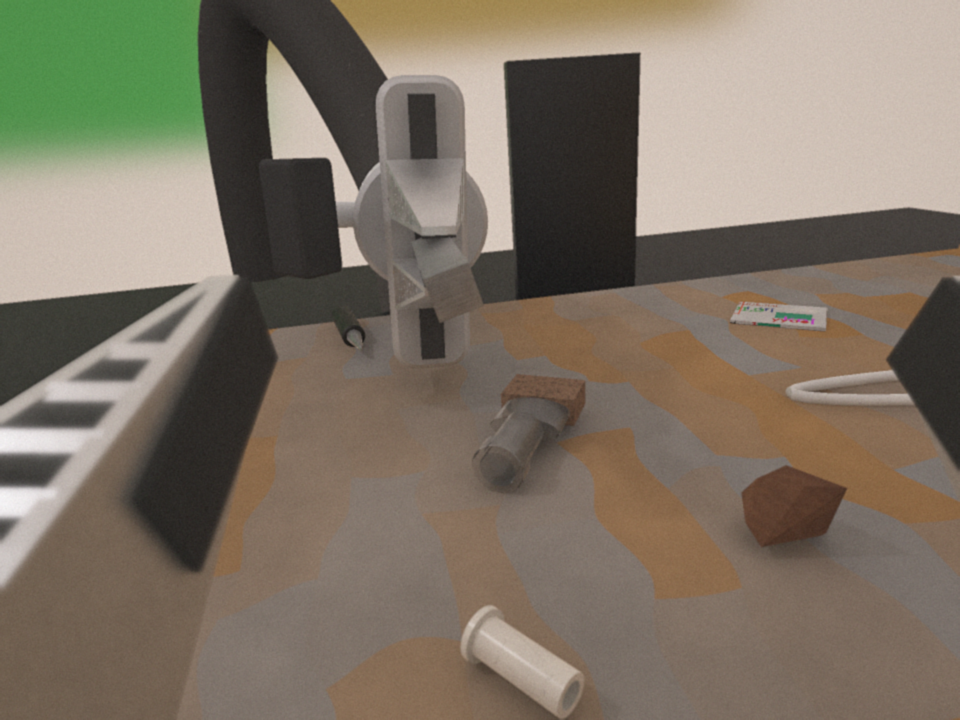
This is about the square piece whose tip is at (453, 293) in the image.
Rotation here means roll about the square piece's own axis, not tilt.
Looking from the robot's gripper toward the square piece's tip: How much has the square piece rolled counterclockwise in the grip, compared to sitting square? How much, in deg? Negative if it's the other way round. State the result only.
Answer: -18
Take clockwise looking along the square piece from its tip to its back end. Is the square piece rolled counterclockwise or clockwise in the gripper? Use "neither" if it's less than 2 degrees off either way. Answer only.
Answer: counterclockwise
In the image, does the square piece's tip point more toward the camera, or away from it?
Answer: toward
